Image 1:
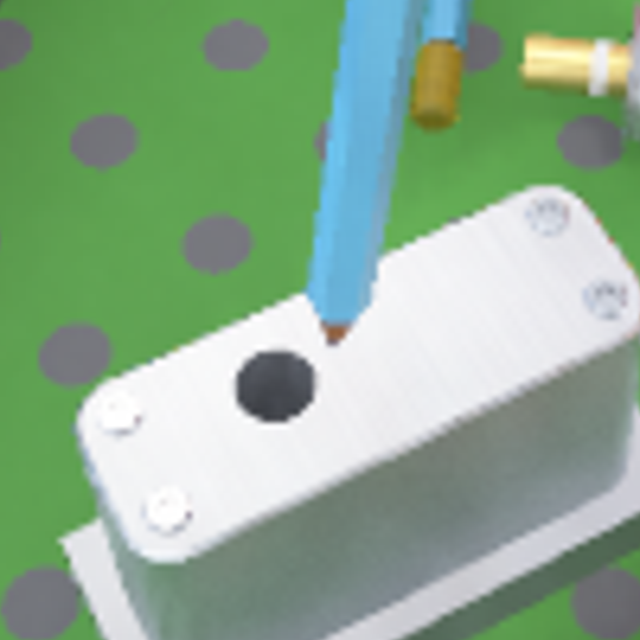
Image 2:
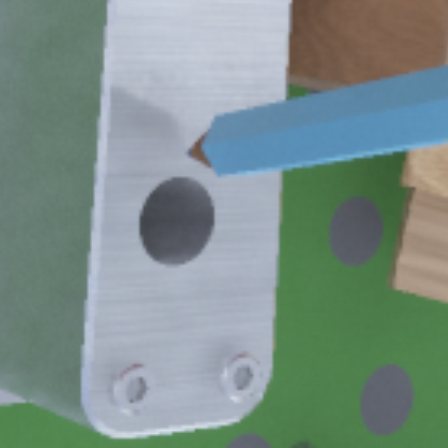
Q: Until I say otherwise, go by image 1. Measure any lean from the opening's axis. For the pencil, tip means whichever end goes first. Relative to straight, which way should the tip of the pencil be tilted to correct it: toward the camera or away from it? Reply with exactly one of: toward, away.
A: away
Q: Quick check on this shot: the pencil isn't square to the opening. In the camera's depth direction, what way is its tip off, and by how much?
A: Toward the camera, 5.2°
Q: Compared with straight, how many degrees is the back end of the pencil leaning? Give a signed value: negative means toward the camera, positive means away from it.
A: +5.2°
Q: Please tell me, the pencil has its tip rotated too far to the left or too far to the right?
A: Too far to the left.
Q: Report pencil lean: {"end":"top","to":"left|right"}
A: {"end":"top","to":"right"}
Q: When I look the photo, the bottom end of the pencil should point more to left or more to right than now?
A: right
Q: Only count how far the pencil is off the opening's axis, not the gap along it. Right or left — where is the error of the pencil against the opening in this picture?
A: Right
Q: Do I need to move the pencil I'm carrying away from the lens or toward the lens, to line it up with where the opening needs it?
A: I need to move it toward the lens.
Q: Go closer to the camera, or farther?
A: Closer.
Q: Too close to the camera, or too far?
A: Too far.
